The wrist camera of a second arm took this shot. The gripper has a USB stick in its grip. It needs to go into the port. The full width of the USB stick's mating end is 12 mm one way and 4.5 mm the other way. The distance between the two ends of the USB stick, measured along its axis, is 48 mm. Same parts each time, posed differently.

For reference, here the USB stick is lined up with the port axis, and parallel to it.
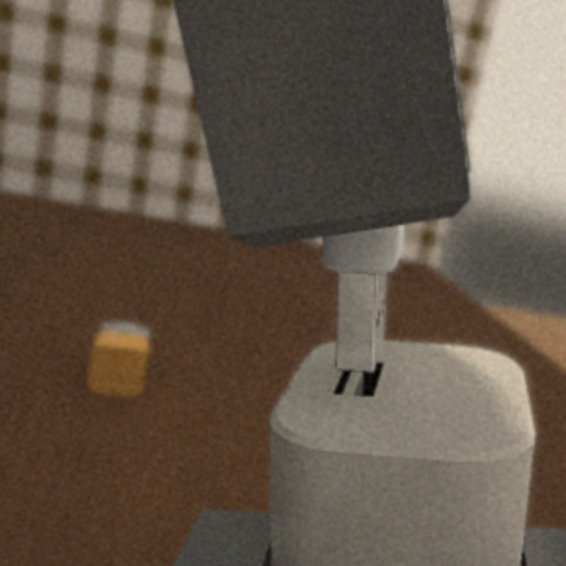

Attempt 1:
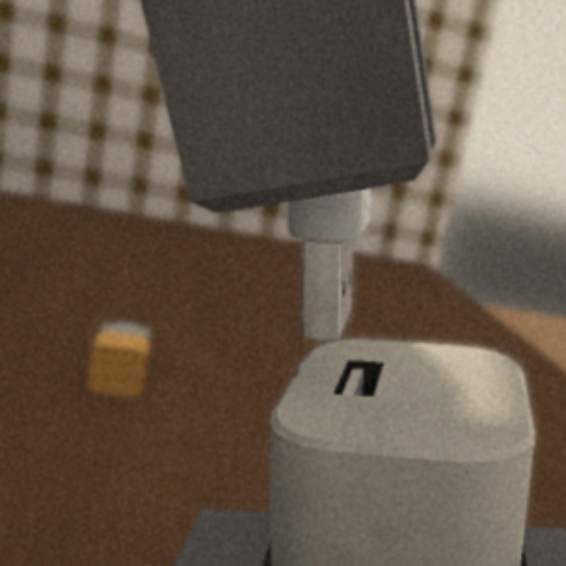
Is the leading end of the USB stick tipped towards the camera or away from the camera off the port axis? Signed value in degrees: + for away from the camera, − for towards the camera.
1.4

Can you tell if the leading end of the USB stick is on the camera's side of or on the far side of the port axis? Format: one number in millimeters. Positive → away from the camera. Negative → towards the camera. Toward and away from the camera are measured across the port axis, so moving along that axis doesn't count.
3.3

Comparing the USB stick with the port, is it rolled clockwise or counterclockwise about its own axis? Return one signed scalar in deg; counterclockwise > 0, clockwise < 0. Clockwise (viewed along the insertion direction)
1.0

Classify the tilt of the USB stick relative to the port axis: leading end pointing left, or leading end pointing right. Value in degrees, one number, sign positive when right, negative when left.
-0.5

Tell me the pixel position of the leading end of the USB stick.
(327, 324)

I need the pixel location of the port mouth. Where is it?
(360, 377)

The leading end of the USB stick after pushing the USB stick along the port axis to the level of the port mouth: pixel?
(326, 367)

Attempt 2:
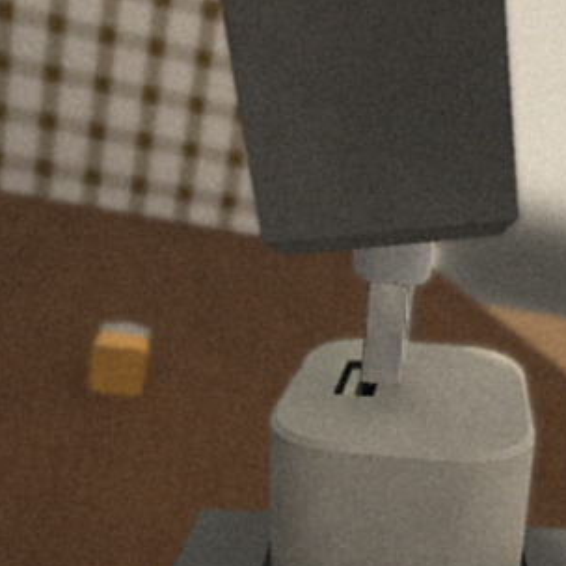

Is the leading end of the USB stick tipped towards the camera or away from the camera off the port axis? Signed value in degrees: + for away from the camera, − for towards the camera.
1.5

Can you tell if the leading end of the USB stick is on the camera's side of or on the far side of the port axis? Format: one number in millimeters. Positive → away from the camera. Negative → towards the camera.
-3.2

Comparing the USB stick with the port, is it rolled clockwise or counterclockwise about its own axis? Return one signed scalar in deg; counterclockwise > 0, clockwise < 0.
0.0

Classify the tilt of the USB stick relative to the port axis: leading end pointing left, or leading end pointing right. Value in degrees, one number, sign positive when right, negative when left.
-2.9

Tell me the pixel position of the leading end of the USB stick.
(384, 365)

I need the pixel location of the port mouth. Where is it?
(360, 377)

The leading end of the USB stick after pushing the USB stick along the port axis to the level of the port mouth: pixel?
(383, 387)

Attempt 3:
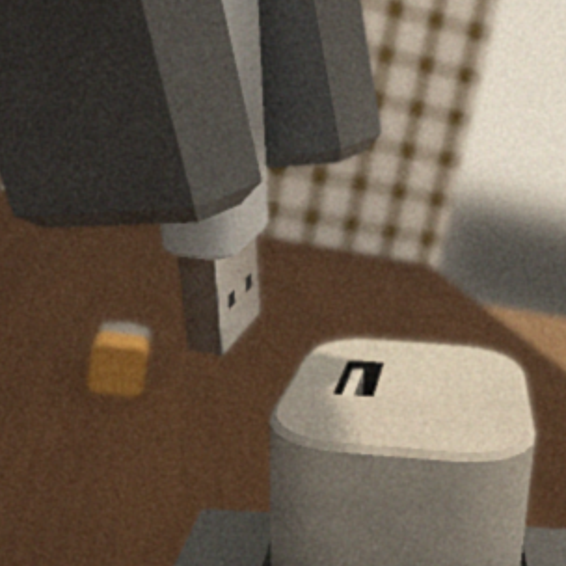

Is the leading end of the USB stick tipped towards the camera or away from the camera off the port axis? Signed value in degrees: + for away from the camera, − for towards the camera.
9.0

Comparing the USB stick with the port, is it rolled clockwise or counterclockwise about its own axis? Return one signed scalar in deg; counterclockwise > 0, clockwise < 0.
-6.5

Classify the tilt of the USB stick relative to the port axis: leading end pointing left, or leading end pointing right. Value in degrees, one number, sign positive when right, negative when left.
1.9

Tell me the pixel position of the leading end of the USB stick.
(225, 331)

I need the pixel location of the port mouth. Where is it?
(360, 377)

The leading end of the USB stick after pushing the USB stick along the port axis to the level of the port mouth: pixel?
(226, 374)

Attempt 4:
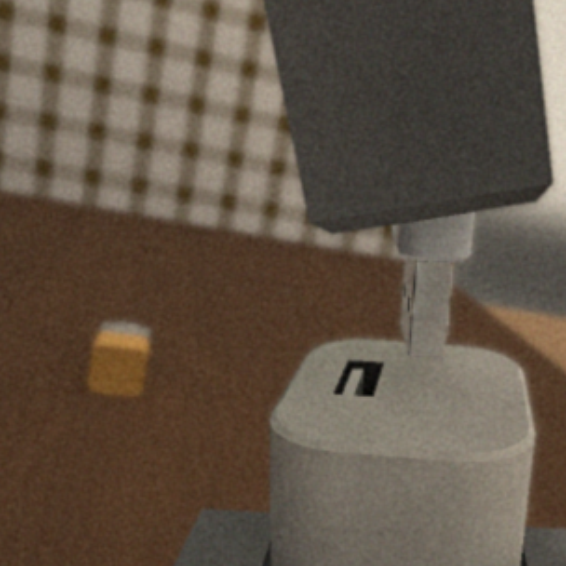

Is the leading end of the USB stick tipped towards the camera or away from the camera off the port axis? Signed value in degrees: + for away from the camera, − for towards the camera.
2.1

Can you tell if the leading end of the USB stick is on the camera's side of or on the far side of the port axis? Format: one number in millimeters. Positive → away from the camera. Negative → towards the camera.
2.3

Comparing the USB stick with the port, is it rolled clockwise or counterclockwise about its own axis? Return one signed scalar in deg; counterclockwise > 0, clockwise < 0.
9.6

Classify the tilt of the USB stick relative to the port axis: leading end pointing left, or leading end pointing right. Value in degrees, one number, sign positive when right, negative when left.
-1.2

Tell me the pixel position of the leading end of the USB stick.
(421, 340)

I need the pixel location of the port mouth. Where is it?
(360, 377)

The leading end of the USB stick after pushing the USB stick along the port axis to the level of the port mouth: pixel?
(419, 373)

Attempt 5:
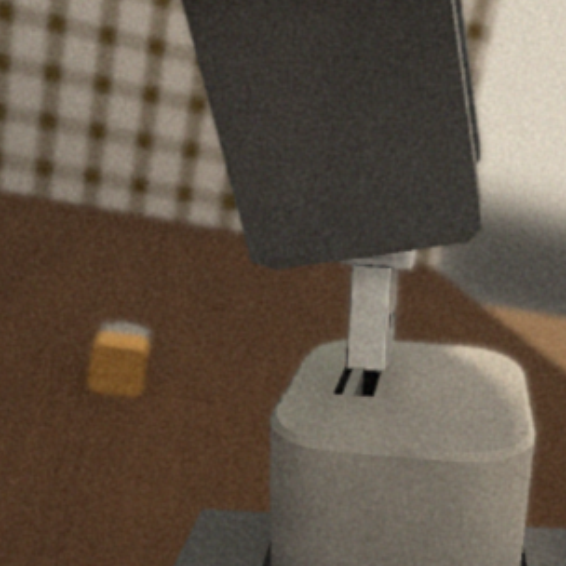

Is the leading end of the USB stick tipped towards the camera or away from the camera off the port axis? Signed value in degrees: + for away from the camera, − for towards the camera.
-14.1

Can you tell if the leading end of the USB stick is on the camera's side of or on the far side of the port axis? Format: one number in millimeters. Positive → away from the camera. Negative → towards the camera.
-1.6

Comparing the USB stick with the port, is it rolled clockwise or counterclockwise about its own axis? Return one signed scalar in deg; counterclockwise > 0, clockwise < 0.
0.0

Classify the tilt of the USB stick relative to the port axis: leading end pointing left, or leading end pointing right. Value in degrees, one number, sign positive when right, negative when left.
-1.7

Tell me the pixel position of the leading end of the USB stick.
(370, 365)

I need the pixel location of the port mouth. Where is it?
(360, 377)

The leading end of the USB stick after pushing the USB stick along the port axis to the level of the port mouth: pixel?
(369, 382)

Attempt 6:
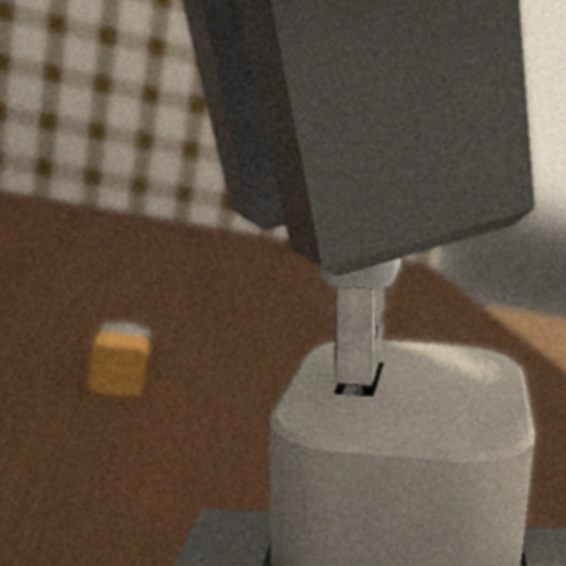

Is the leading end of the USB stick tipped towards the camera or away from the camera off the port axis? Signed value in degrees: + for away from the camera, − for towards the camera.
0.0

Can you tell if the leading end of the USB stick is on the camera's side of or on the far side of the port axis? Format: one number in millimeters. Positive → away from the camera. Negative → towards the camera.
0.0

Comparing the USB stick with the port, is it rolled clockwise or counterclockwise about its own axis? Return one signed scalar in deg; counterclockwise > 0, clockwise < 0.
0.0

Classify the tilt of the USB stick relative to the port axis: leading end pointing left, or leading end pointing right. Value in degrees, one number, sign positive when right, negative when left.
0.0

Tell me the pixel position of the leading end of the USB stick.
(359, 368)

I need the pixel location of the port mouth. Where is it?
(360, 377)

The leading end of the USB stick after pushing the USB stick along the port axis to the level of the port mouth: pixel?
(358, 377)

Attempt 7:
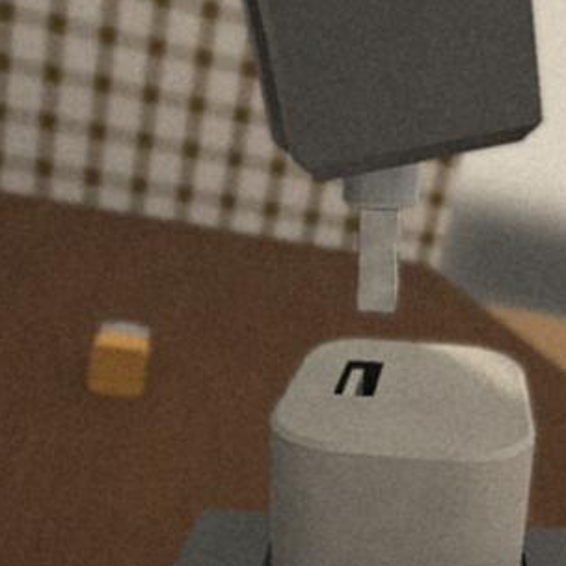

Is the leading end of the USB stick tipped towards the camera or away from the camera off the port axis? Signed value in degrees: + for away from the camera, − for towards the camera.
0.0

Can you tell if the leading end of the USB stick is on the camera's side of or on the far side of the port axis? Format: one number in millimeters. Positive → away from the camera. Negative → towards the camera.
1.1

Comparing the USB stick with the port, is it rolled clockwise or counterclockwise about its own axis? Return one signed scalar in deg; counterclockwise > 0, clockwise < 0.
3.1

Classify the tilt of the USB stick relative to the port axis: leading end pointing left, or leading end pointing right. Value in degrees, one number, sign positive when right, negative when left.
0.0

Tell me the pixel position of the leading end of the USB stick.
(377, 299)

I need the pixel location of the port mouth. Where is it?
(360, 377)

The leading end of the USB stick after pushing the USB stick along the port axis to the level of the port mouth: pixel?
(374, 374)
